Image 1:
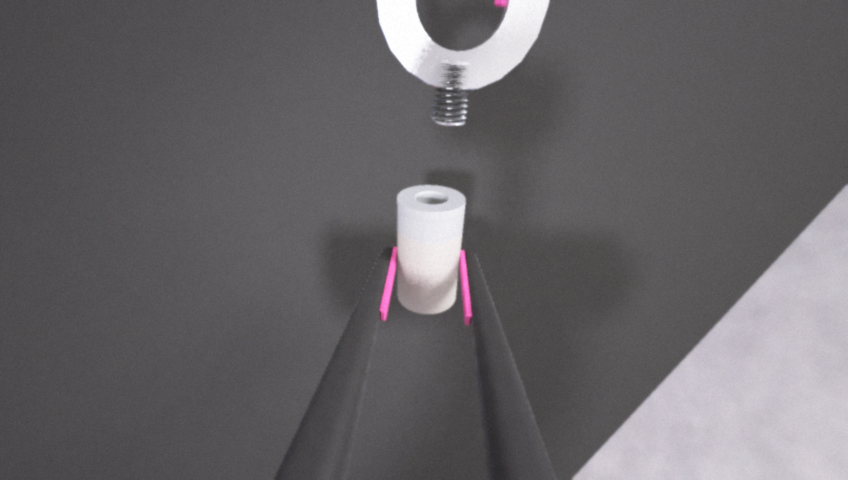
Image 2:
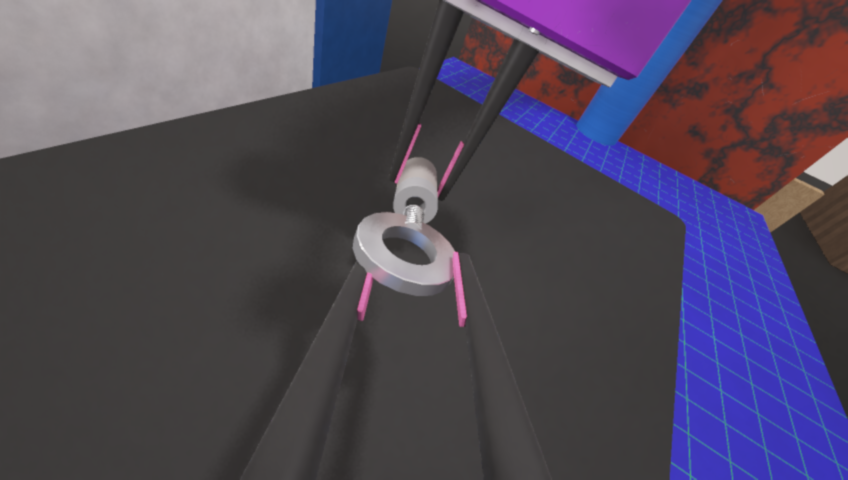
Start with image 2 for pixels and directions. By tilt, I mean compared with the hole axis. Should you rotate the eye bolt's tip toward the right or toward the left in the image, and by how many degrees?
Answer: Toward the left, 2°

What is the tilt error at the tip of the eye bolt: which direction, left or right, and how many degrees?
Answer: Right, 2°

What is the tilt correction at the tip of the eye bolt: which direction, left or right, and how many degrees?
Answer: Left, 2°

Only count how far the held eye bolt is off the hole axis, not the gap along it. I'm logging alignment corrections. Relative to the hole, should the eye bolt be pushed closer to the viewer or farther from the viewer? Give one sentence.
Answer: It should be pushed farther from the viewer.
